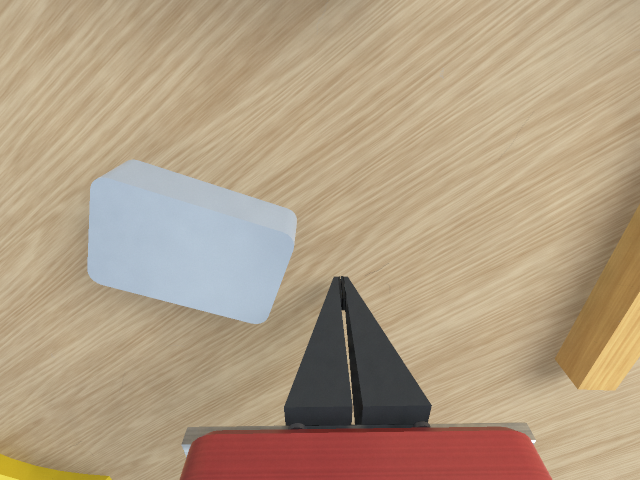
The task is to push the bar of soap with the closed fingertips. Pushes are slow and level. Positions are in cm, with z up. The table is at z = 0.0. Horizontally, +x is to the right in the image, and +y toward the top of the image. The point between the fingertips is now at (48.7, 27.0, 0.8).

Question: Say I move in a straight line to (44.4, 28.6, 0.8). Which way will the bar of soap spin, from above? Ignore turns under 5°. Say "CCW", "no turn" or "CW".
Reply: no turn

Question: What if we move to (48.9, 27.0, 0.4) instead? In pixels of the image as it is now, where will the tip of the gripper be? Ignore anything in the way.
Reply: (344, 278)
